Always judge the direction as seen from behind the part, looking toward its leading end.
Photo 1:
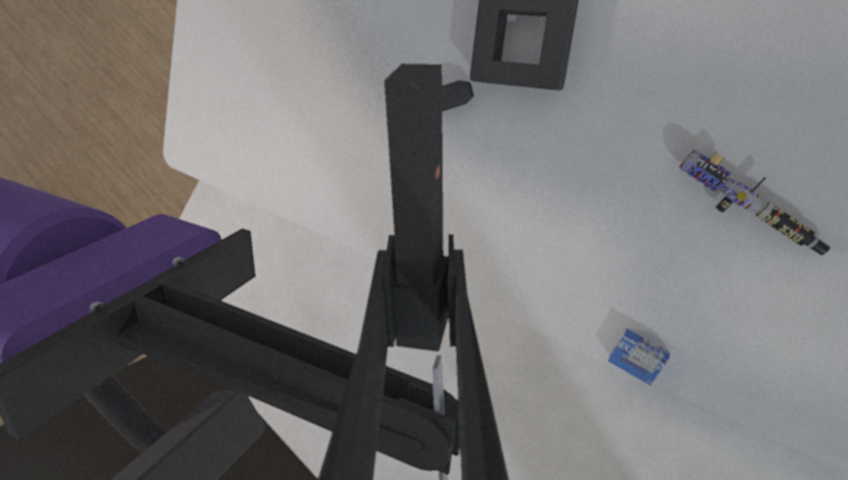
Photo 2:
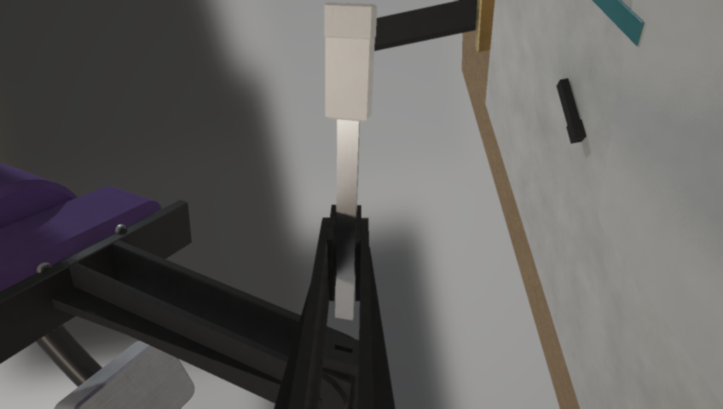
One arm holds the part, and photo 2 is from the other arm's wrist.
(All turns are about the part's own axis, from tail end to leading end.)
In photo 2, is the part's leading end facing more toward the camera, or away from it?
toward

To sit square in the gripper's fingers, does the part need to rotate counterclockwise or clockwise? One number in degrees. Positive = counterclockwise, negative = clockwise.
11
